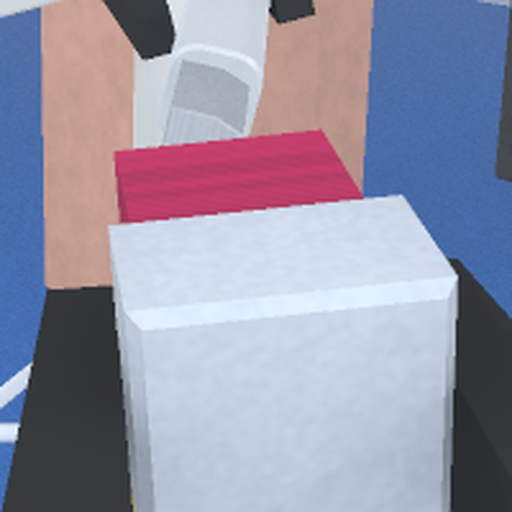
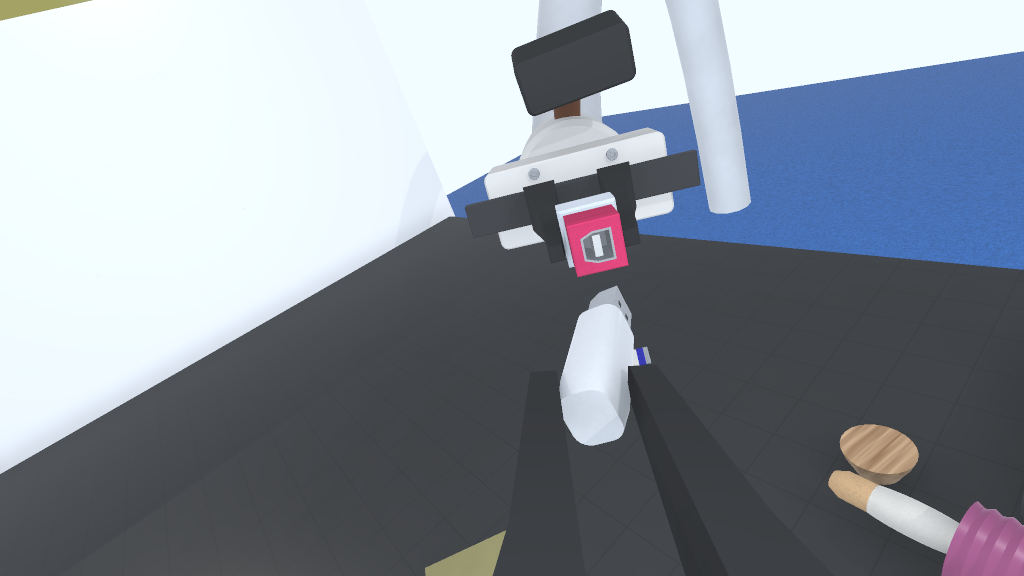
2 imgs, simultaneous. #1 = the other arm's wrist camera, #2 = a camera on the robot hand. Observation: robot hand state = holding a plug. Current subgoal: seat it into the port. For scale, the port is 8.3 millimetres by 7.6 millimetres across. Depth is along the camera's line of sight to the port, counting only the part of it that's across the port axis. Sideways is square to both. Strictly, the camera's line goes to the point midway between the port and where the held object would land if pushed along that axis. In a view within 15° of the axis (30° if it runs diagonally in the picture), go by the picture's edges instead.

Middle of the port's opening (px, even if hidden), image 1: (221, 233)
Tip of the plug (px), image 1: (199, 152)
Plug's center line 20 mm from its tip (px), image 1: (214, 71)
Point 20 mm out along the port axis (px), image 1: (181, 123)
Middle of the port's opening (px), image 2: (598, 246)
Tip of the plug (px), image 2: (609, 305)
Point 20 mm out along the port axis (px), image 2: (610, 270)
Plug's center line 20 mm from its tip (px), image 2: (602, 348)
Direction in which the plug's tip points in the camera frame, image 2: [0.25, -0.40, 0.88]
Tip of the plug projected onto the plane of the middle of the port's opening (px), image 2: (594, 268)
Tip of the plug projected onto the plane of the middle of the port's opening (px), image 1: (254, 301)

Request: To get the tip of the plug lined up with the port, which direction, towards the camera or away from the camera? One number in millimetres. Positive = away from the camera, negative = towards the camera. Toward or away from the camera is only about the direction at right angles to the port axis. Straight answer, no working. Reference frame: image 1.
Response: -6.4

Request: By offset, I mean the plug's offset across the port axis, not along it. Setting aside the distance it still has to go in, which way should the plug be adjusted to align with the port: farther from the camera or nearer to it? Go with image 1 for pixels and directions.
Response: Nearer

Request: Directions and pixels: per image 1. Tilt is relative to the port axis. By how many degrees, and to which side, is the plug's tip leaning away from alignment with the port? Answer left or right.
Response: 13 degrees, left

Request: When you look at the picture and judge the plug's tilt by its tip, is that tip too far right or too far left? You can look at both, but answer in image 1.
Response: The tip is too far left.

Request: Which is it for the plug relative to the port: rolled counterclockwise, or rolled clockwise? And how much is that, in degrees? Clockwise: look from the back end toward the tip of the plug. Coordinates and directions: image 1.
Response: 15° counterclockwise

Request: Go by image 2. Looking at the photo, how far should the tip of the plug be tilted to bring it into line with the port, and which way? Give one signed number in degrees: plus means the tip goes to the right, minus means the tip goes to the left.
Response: -13°

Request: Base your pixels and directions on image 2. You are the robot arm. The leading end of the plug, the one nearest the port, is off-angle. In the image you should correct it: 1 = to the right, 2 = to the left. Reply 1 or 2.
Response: 2
